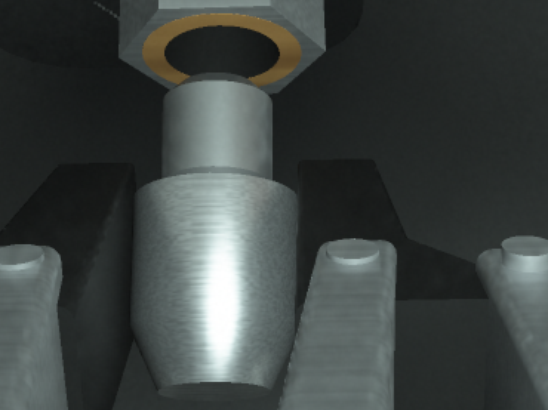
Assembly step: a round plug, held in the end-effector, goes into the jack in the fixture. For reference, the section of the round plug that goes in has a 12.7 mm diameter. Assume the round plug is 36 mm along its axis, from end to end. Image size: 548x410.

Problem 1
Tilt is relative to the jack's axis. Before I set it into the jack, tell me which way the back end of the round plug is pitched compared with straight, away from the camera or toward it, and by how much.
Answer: Away from the camera by 2.5°

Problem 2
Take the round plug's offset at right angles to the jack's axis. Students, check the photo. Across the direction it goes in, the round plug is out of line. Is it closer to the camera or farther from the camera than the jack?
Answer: Farther
